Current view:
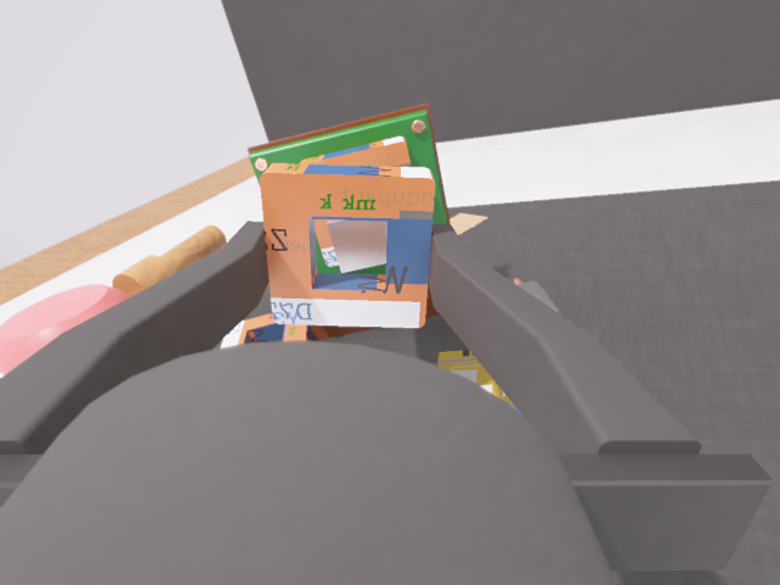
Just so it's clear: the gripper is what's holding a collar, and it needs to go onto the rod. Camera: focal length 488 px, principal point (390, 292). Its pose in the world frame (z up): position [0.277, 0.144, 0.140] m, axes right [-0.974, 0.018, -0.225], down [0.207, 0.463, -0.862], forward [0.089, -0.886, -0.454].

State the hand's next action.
Turn the collar 15° anticlockwise, as seen from its tail end. Move the collar 3.6 mm to the right and 10.2 mm away from the viewer. Then guide it straight on.
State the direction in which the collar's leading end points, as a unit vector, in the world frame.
[-0.02, -1.00, 0.00]
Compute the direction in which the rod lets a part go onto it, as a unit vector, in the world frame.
[0.00, -1.00, 0.00]
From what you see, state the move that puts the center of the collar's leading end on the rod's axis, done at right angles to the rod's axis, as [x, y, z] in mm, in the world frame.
[0.3, 0.0, -10.8]
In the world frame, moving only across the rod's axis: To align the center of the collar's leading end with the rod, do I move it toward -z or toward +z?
-z
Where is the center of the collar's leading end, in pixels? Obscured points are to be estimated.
(351, 241)
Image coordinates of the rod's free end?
(360, 243)
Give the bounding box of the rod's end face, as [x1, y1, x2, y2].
[326, 211, 393, 273]
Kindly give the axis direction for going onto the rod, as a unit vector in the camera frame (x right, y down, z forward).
[-0.02, -0.46, 0.89]
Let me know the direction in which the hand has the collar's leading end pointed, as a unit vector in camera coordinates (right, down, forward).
[0.01, -0.47, 0.88]
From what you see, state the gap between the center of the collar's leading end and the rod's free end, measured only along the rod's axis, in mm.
24.9
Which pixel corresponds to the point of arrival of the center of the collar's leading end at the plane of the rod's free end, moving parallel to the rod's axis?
(354, 218)
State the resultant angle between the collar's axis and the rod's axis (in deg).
1
